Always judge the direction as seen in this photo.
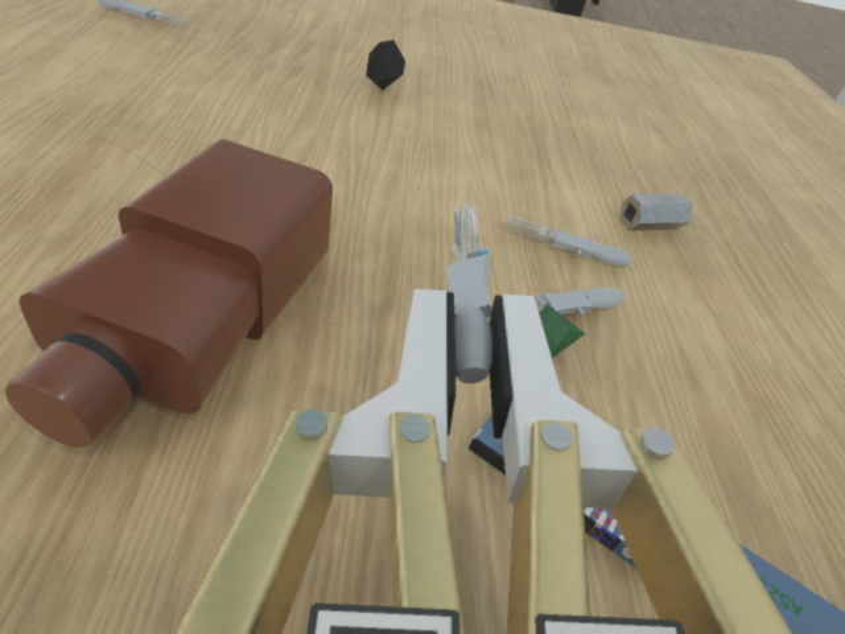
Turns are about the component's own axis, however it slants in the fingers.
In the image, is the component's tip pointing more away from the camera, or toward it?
away
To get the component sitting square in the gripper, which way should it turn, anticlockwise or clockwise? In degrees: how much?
27 deg clockwise
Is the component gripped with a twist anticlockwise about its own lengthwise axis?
yes
